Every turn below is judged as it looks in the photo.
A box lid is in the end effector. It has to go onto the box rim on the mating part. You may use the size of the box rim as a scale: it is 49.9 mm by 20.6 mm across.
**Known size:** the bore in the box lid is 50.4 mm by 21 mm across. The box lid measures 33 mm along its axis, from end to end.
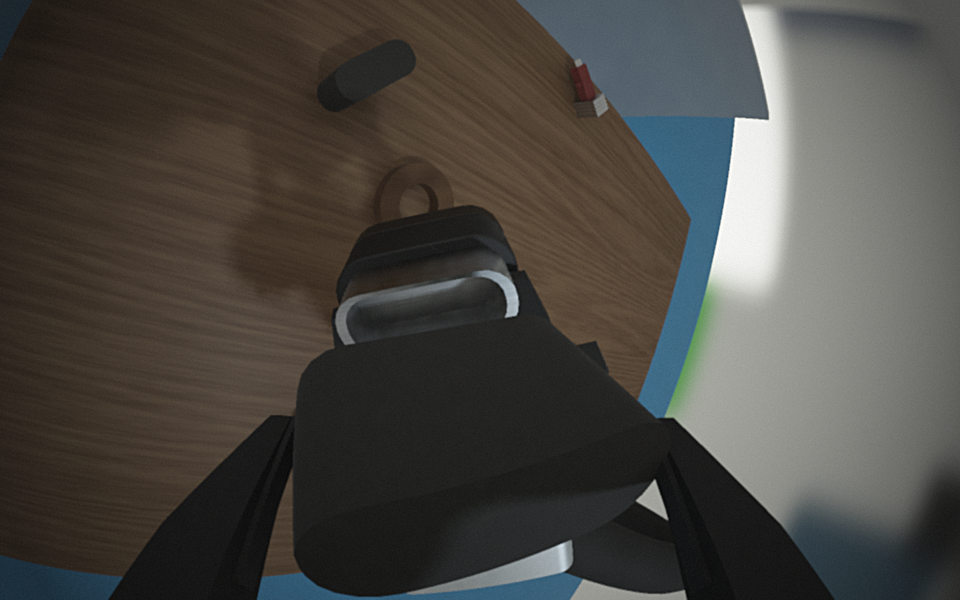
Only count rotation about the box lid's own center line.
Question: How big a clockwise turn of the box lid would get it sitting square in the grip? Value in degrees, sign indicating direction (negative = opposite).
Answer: +1
